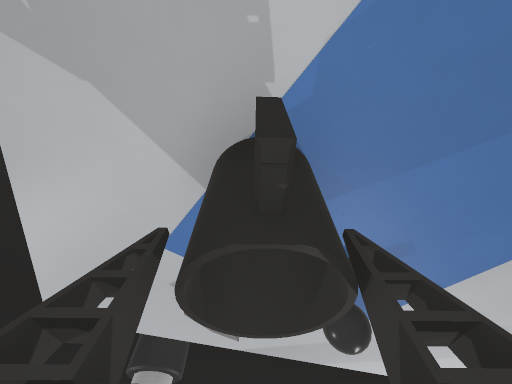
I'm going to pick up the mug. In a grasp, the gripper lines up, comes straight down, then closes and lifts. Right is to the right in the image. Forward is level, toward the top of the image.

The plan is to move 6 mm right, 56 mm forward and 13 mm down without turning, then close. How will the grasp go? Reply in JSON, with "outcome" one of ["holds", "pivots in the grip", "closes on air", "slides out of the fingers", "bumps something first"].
{"outcome": "holds"}

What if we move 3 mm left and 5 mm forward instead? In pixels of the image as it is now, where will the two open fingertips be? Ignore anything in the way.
(159, 223) and (339, 224)

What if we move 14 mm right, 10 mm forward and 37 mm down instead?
(207, 175) and (350, 176)

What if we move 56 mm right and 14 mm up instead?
(283, 254) and (480, 256)

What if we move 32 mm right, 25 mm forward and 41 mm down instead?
(236, 148) and (386, 150)

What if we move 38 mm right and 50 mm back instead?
(247, 287) and (385, 288)

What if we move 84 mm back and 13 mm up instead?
(191, 332) and (320, 333)

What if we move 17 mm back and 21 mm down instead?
(185, 225) and (326, 226)
